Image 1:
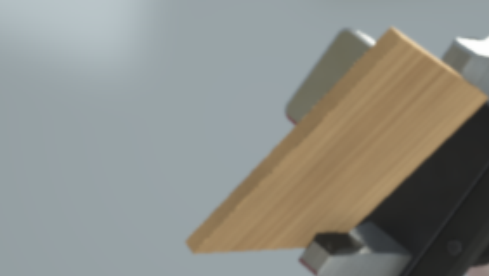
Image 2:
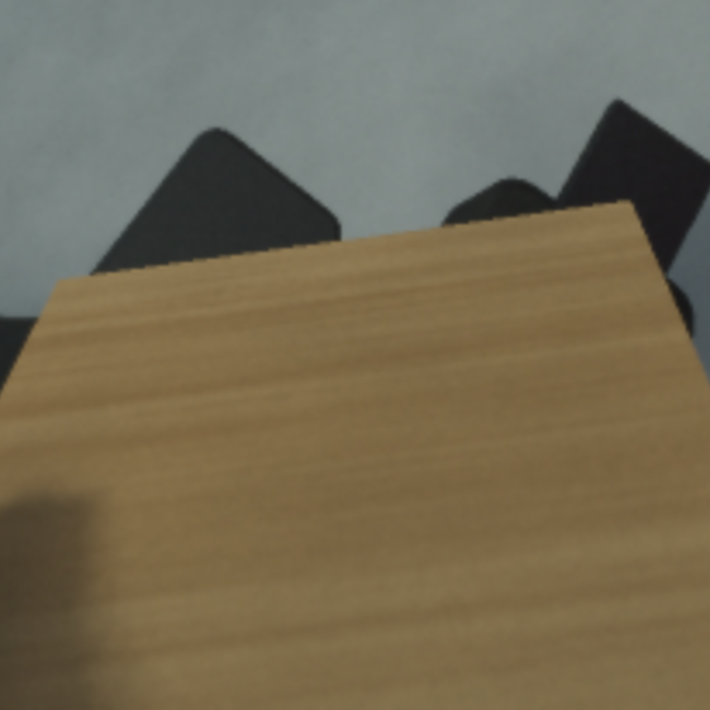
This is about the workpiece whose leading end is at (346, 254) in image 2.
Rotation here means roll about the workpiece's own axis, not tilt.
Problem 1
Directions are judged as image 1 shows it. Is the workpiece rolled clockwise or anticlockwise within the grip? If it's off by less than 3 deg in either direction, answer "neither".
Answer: clockwise
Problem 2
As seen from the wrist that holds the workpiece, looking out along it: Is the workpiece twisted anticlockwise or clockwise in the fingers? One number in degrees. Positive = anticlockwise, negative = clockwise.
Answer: 11
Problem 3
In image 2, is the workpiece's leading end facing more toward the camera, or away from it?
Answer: away
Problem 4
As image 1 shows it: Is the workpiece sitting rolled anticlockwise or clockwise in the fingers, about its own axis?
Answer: clockwise
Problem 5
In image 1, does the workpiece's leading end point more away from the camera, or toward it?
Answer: toward
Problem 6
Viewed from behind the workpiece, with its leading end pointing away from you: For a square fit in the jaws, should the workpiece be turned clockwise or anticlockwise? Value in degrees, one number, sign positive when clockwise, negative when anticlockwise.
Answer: 11
